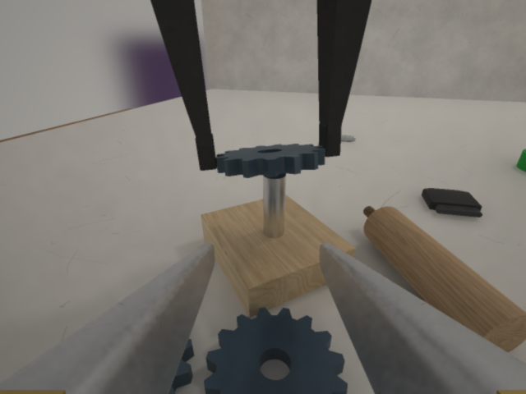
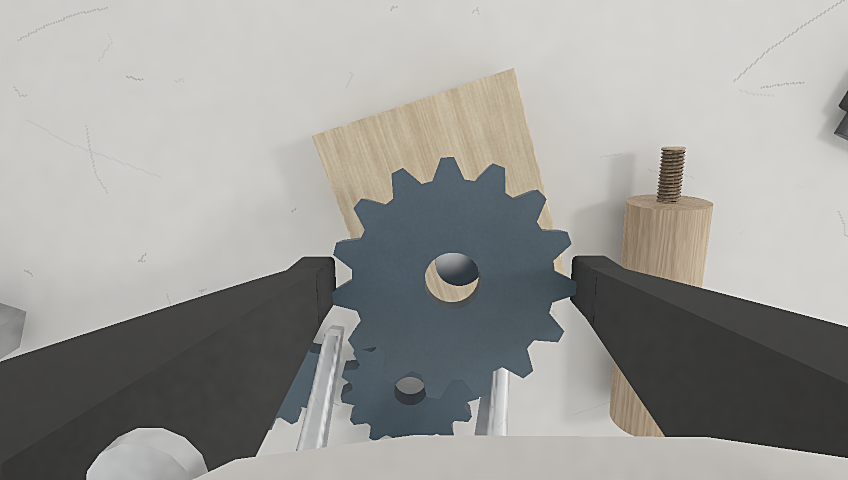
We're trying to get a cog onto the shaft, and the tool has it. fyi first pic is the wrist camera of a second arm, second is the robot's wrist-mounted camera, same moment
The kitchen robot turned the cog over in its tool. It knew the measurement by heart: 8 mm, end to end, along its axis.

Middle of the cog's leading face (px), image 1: [270, 165]
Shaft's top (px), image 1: [274, 174]
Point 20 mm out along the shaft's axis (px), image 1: [275, 139]
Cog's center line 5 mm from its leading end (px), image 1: [269, 156]
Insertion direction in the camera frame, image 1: [0.01, 0.88, 0.47]
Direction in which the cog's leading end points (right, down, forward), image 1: [0.08, 0.95, 0.30]
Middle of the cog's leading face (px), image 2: [451, 275]
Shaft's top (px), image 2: [459, 263]
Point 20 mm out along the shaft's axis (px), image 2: [467, 292]
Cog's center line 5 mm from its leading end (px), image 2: [452, 279]
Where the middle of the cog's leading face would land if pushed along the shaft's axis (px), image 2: [450, 267]
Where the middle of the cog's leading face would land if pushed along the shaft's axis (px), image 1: [270, 175]
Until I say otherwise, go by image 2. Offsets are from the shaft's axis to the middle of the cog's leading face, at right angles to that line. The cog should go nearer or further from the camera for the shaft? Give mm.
Nearer, 1 mm.
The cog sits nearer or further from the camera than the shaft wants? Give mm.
Further, 1 mm.
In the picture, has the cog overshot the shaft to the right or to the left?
It has overshot to the left.
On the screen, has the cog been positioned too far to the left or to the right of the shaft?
It has been positioned too far to the left.
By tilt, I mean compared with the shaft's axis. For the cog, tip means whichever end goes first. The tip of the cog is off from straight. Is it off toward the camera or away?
away
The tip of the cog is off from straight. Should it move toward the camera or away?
toward
